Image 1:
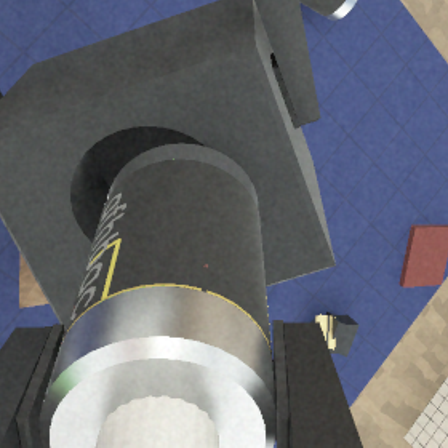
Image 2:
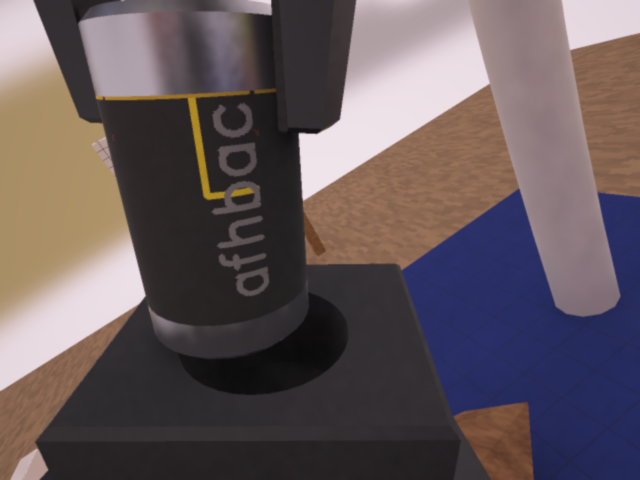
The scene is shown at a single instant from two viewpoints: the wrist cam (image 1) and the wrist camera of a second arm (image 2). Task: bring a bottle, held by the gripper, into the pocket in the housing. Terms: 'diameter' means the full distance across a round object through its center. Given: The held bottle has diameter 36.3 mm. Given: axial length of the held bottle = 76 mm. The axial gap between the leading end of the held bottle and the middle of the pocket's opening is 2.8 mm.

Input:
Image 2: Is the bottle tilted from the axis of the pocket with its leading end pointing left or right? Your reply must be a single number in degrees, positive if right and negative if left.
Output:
1
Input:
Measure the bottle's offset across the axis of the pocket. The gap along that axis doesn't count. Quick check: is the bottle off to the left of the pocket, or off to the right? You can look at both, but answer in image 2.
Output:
It's off to the left.
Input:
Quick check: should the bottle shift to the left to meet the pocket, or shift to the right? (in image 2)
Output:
It should shift to the right.
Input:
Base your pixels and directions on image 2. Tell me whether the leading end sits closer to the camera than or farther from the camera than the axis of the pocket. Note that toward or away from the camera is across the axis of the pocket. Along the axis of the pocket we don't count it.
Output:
Farther
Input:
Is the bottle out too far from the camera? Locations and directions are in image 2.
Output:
Yes
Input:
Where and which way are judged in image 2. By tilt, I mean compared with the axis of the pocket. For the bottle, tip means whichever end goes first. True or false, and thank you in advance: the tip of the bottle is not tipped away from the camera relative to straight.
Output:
True
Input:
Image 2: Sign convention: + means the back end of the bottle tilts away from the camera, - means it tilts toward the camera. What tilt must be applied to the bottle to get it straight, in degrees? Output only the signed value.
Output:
-2
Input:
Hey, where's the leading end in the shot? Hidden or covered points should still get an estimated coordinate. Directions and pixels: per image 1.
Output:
(183, 206)
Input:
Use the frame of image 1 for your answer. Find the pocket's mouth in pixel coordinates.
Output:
(151, 199)
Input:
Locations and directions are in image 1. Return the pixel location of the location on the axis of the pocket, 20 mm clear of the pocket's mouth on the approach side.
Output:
(139, 248)
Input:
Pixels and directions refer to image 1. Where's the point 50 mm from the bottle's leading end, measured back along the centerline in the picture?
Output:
(166, 367)
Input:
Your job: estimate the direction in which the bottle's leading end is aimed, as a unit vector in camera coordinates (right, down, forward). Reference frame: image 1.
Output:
[-0.05, -0.36, 0.93]
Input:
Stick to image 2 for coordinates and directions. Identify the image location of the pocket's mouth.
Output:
(265, 331)
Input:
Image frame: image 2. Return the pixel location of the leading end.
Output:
(234, 315)
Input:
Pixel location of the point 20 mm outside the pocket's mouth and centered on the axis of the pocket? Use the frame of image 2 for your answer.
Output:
(257, 257)
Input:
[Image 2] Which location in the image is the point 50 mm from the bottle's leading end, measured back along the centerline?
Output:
(202, 96)
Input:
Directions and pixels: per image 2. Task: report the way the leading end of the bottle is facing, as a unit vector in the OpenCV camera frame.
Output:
[0.04, 0.91, 0.41]
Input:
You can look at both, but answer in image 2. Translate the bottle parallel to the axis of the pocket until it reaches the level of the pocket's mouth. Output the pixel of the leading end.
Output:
(236, 324)
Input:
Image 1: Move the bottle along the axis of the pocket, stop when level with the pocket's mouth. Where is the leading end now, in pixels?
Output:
(184, 200)
